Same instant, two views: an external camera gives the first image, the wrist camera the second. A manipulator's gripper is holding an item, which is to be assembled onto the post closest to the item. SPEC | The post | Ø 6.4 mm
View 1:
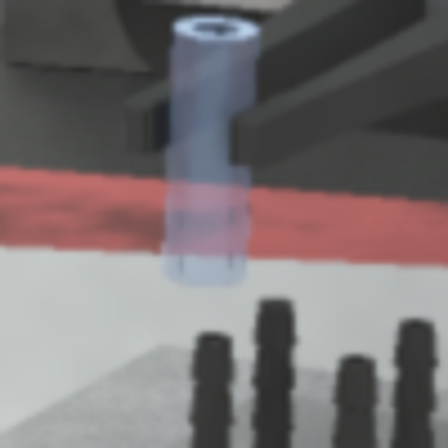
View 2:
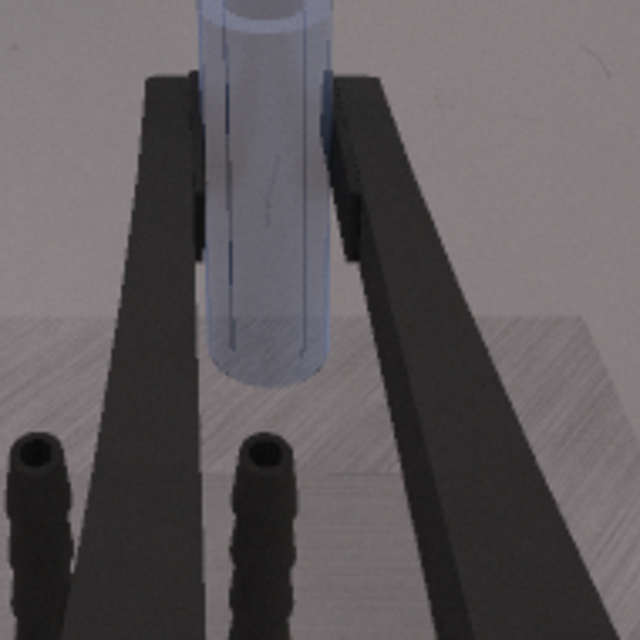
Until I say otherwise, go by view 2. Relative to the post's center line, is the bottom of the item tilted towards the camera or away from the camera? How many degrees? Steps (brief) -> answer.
Bottom at (268, 345)
30 mm back along its center line: (265, 58)
If it were straight, that would be at (277, 63)
The difference has a component of 4.4 px away from the camera
At about 6.03 px/mm, that's 4.4 / 6.03 = 0.7 mm
Its top leans asin(0.7 / 30) = 1° that way, so its bottom points towards the camera
Answer: towards, 1 degree
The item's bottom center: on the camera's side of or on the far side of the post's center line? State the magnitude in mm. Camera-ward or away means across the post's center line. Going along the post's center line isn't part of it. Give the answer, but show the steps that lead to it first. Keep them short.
View 2: bottom at (268, 345), post at (266, 453)
View 1: bottom at (204, 276), post at (213, 336)
Let g be the gap along the axis, d the offset away from view 2's camera, and s the offset to the right in view 2
s ≈ -0.2 mm
In view 2 it looks 9.0 mm out along the axis: 0.69 g + 0.73 d = 9.0
In view 1 it looks 8.3 mm out along the axis: 0.96 g - 0.24 d + 0.13 s = 8.3
Solving: g = 9.5 mm, d = 3.3 mm
Answer: far side, 3.3 mm
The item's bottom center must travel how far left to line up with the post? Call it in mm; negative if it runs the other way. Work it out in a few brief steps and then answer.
Bottom at (268, 345), post at (266, 453)
Gap along the axis ≈ 9.5 mm
Pushed straight on, it lands at (265, 424)
Its miss has a component of 2.0 px left
Scale that way ≈ 10.69 px/mm
Offset = 2.0 / 10.69 = 0.2 mm
Answer: -0.2
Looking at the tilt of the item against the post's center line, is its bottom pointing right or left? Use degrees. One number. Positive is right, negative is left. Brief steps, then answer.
Bottom at (268, 345)
30 mm back along its center line: (265, 58)
If it were straight, that would be at (277, 63)
The difference has a component of 13.0 px left
At about 11.86 px/mm, that's 13.0 / 11.86 = 1.1 mm
Its top leans asin(1.1 / 30) = 2° that way, so its bottom points right
Answer: 2
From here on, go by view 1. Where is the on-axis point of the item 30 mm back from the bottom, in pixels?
(214, 66)
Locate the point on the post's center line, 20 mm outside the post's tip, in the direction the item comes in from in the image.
(217, 197)
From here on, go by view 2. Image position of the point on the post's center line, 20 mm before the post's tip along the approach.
(272, 278)
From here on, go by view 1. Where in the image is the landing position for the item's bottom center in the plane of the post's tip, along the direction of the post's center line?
(202, 342)
